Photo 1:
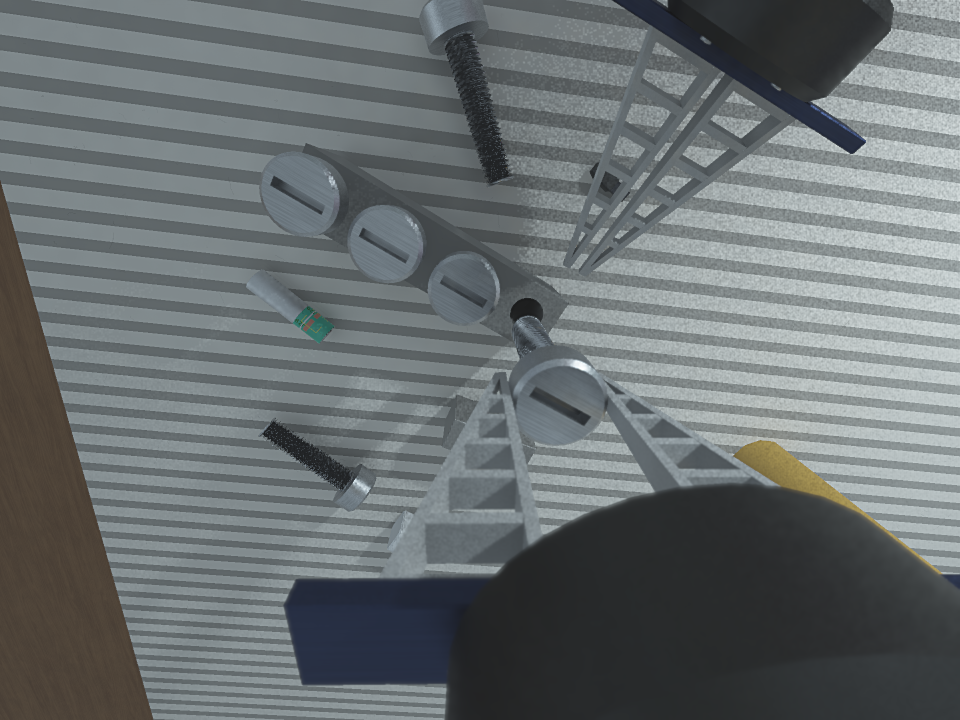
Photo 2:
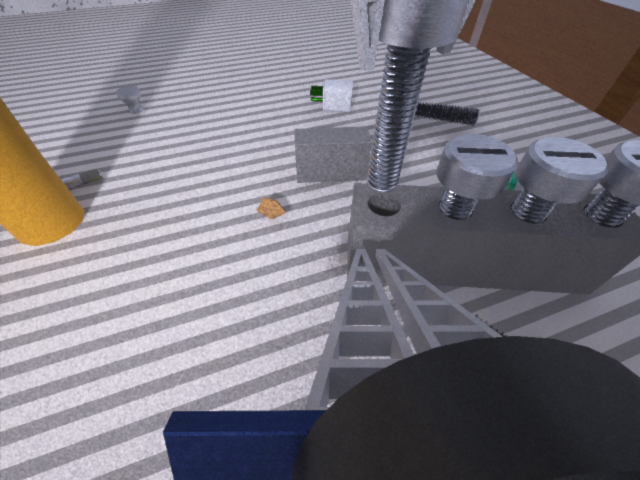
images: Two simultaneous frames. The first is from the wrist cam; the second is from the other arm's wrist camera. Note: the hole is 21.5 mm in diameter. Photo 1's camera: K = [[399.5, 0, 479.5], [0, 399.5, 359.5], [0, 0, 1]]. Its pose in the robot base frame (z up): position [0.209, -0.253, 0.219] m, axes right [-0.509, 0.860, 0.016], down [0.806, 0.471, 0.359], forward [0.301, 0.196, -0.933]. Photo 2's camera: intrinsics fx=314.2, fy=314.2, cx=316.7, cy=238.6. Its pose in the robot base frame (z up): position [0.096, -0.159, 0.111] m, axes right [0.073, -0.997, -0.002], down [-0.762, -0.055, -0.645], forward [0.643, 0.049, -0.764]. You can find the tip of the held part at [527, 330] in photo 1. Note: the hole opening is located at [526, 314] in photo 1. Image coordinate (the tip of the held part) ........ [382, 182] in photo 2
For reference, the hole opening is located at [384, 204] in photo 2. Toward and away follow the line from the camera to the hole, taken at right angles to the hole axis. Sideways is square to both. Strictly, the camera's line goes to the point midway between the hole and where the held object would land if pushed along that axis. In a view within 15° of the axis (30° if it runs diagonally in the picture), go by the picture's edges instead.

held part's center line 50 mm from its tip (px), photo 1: [539, 359]
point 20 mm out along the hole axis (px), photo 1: [530, 322]
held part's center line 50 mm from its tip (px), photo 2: [397, 106]
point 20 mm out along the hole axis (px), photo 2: [389, 180]
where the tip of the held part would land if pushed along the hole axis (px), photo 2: [379, 197]
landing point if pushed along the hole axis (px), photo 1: [524, 325]
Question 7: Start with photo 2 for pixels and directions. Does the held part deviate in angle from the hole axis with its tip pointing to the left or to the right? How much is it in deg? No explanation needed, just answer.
0°
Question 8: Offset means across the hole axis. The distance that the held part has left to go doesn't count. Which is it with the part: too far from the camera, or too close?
Too far from the camera, 6.0 mm.
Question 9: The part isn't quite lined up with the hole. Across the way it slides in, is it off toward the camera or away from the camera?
away
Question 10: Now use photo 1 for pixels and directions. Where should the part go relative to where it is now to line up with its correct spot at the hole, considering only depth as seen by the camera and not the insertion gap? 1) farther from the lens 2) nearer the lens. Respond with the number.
2
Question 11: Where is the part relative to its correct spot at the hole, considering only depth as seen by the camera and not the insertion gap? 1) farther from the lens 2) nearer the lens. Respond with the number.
1
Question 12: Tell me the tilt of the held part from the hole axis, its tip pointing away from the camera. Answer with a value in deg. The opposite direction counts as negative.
0
